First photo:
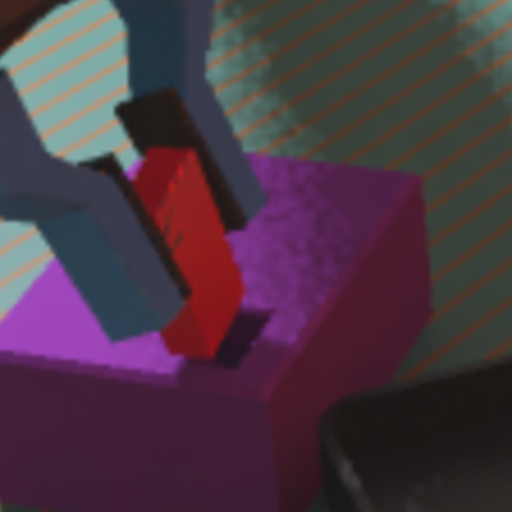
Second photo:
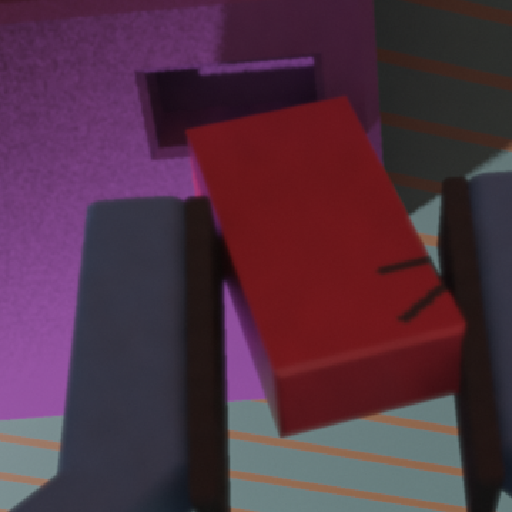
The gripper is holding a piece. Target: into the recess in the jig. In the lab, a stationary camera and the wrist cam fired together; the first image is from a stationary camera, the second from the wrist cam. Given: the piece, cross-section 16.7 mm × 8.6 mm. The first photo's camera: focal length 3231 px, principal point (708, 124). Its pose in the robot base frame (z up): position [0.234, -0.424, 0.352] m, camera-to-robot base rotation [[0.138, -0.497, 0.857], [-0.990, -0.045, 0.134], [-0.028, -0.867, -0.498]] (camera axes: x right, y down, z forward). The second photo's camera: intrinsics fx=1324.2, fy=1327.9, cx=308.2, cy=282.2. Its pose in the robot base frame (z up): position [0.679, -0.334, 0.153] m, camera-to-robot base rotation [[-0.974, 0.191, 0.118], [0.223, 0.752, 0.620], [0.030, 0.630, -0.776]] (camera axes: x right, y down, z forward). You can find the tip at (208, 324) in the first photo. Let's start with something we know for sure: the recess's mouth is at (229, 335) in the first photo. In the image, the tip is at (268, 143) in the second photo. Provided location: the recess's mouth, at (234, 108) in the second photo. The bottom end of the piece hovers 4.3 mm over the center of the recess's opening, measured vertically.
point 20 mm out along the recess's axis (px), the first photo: (217, 240)
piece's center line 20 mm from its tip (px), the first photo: (177, 244)
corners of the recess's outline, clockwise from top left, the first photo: (224, 306), (272, 312), (233, 366), (185, 359)
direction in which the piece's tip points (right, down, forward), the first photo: [0.17, 0.73, 0.66]
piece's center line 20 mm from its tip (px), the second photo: (322, 268)
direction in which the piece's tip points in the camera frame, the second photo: [-0.27, -0.65, 0.71]
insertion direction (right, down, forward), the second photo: [-0.03, -0.63, 0.78]
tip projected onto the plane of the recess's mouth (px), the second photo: (268, 121)
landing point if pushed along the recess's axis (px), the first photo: (211, 344)
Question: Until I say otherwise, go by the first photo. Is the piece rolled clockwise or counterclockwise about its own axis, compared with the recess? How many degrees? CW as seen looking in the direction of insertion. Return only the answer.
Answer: 1.1° clockwise
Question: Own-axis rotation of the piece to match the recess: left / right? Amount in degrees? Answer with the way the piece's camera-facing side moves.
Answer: 1.1° right
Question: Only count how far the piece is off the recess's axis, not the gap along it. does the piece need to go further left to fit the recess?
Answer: no
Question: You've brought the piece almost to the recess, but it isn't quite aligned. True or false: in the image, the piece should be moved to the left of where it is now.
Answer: False
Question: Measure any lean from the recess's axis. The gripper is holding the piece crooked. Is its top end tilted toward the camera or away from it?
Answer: toward
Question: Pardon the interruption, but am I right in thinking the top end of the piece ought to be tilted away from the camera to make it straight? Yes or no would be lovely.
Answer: Yes
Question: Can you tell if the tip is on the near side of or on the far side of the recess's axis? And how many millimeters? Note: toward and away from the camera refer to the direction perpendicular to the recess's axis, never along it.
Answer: 2.1 mm to the near side
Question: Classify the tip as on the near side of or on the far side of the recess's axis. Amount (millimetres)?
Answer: 2.1 mm to the near side
